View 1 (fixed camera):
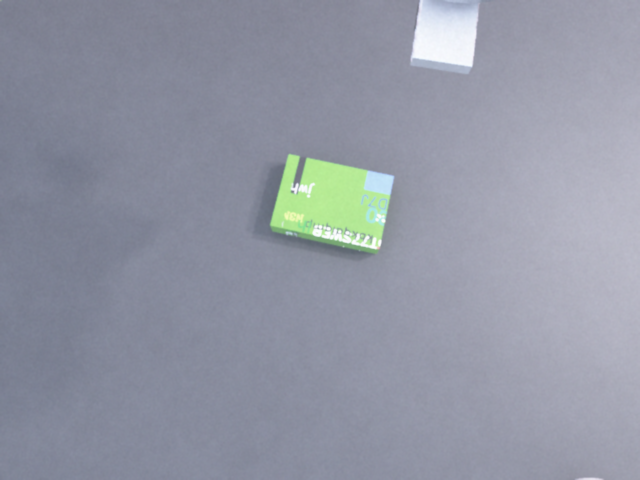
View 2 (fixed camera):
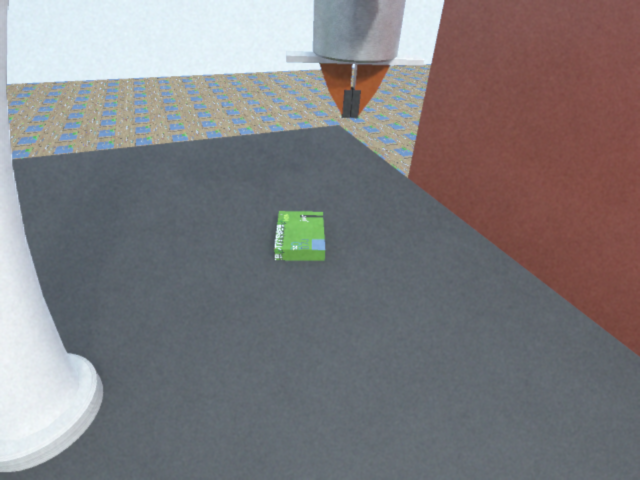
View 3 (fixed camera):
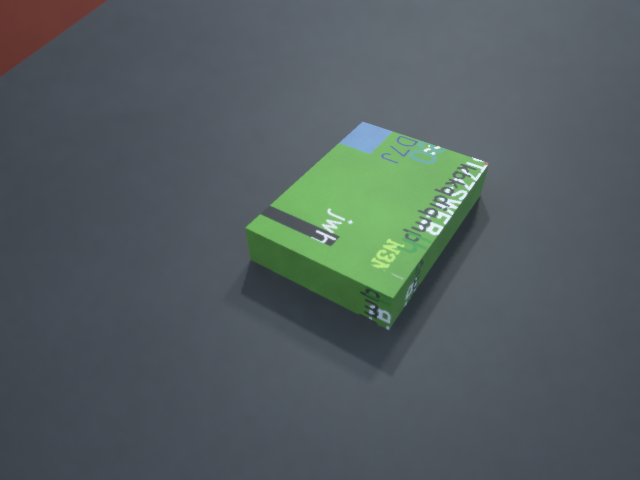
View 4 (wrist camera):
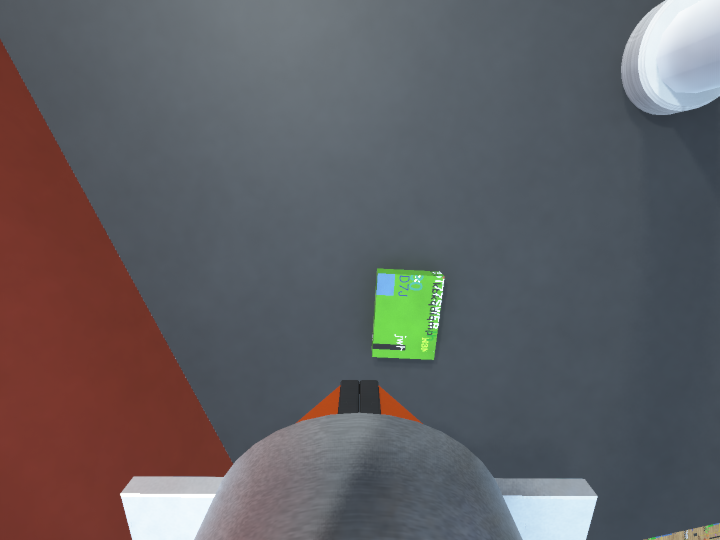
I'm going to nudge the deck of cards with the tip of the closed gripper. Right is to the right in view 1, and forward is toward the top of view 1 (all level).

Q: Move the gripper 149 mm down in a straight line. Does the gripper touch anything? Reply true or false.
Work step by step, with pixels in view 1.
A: Path of the gripper's tip: [430, 20] to [390, 146]
Height above the table: 186 mm to 37 mm
Nothing is in the way.
Answer: false
